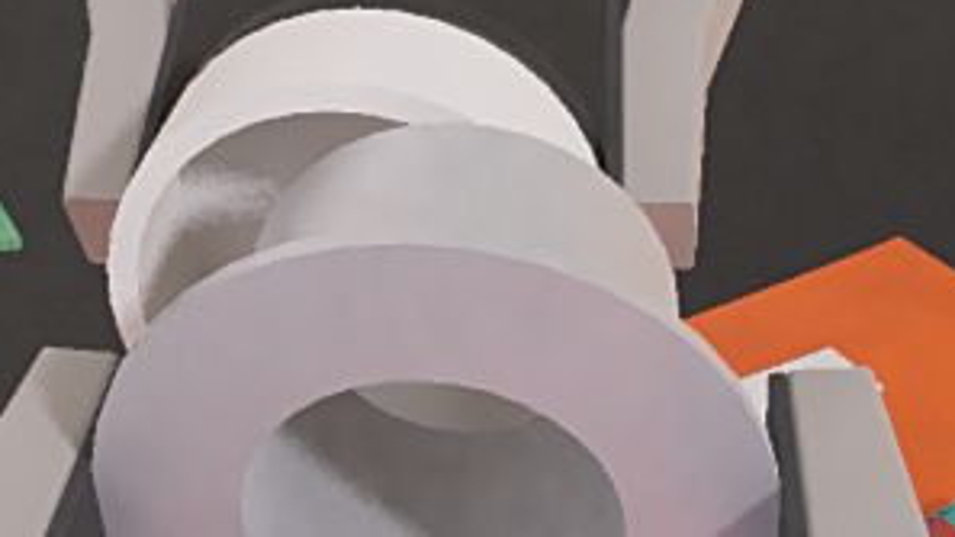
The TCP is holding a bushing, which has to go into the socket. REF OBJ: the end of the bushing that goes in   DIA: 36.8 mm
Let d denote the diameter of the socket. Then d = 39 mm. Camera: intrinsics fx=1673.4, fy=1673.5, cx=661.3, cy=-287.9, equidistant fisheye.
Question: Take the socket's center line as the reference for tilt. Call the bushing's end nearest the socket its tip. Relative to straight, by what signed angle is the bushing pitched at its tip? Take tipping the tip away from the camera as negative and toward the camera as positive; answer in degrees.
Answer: +2°

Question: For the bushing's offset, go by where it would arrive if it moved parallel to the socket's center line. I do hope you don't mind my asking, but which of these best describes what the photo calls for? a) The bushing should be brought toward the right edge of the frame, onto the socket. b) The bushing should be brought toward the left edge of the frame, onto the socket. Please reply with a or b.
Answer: b

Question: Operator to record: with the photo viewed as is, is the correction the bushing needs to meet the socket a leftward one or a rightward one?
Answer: Leftward

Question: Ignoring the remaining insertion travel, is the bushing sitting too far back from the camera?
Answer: No.

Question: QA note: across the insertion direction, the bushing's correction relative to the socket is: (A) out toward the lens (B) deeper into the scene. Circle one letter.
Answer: B

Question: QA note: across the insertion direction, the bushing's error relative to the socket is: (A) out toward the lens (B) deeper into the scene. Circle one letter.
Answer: A
